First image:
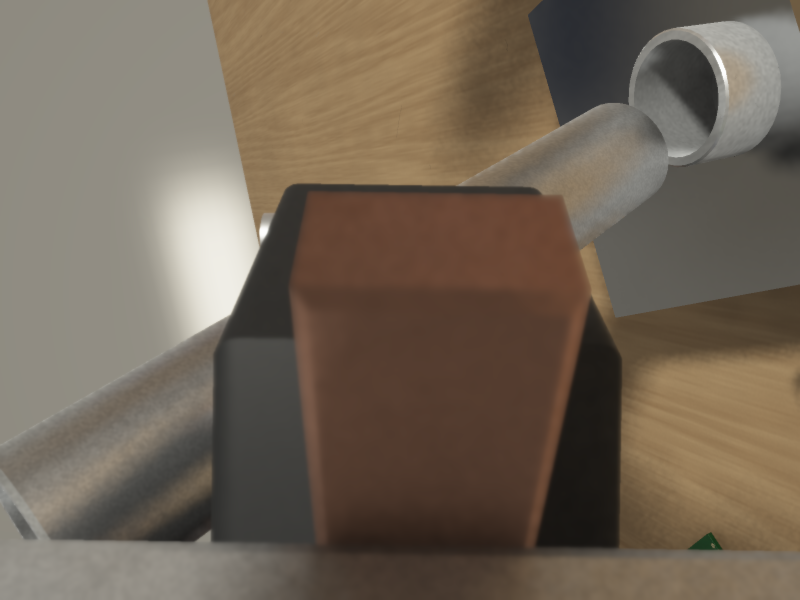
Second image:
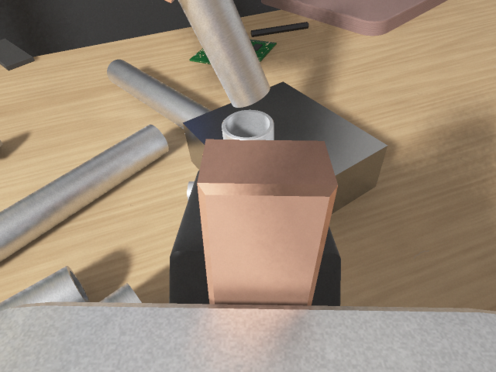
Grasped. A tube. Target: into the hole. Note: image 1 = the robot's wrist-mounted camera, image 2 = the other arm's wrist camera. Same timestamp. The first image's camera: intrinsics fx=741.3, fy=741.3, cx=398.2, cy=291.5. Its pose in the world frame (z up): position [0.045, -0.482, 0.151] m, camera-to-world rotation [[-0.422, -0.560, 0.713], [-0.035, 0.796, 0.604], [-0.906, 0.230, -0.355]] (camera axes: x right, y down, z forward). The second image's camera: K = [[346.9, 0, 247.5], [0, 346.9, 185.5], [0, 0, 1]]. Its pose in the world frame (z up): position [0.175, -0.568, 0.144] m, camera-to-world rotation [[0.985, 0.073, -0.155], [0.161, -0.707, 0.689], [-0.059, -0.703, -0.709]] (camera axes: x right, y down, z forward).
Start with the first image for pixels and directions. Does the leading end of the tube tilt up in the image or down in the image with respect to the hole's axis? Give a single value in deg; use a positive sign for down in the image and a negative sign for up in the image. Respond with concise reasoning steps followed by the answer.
Leading end at (618, 154)
50 mm back along its center line: (454, 262)
If it were straight, that would be at (387, 202)
The difference has a component of 65.9 px down in the image
At about 6.01 px/mm, that's 65.9 / 6.01 = 11.0 mm
Its back end leans asin(11.0 / 50) = 13° that way, so its leading end points up in the image
Answer: -13
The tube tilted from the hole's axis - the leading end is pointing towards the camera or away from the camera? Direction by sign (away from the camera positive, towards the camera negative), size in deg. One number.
18
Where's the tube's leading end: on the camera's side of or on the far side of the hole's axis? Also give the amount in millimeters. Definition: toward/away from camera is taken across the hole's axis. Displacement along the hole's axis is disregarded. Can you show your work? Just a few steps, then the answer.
The first image: leading end at (618, 154), hole at (673, 99)
The second image: leading end at (250, 95), hole at (247, 123)
Let g be the gap along the axis, d the offset away from the first image's camera, and s the offset downward in the first image
s ≈ 8.4 mm
In the first image it looks 11.1 mm out along the axis: 0.73 g + 0.68 d - 0.03 s = 11.1
In the second image it looks 2.6 mm across the axis (right is positive): 0.94 d - 0.33 s = 2.6
Solving: g = 10.2 mm, d = 5.7 mm
Answer: far side, 5.7 mm
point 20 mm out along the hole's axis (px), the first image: (589, 114)
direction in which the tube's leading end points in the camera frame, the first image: [0.69, -0.45, 0.57]
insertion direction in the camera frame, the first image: [0.91, -0.23, 0.36]
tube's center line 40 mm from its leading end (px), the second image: (213, 16)
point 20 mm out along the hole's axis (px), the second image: (245, 87)
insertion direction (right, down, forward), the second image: [0.06, 0.70, 0.71]
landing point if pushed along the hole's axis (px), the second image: (251, 112)
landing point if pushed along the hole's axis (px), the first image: (658, 146)
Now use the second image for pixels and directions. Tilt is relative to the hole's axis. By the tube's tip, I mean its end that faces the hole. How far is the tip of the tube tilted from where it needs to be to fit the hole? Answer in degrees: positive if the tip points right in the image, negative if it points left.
+21°
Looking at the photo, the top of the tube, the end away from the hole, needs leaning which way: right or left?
right
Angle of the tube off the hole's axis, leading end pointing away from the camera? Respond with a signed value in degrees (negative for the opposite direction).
-7
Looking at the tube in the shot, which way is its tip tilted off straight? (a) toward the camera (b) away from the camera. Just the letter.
a
